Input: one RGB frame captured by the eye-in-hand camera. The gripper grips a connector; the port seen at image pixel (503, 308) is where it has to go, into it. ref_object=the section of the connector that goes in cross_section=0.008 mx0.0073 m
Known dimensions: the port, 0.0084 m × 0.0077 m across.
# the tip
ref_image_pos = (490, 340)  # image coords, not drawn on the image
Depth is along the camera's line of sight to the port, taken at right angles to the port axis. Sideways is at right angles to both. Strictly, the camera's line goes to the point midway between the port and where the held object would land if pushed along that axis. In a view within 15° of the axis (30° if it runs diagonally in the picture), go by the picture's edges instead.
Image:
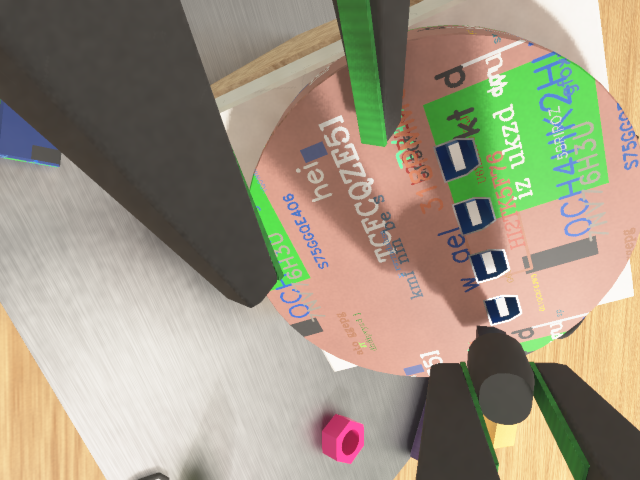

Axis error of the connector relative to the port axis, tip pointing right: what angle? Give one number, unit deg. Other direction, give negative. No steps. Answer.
+1

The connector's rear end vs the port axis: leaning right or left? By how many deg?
left, 1 degree
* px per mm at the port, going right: 4.0

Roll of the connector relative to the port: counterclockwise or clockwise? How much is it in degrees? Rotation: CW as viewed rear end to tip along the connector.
clockwise, 20 degrees

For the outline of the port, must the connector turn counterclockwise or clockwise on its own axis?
counterclockwise
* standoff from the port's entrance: 4.7 mm
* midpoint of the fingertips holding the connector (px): (495, 370)

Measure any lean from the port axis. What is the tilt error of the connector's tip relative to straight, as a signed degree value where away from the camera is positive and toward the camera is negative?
+21°

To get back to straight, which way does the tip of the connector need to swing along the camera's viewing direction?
Toward the camera
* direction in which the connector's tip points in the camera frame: [0.25, -0.22, 0.94]
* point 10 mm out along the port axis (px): (513, 334)
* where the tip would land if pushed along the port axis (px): (485, 328)

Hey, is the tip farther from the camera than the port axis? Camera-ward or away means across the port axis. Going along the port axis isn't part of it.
yes

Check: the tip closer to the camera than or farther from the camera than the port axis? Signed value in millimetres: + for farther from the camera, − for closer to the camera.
+5.0
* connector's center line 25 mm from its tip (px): (502, 388)
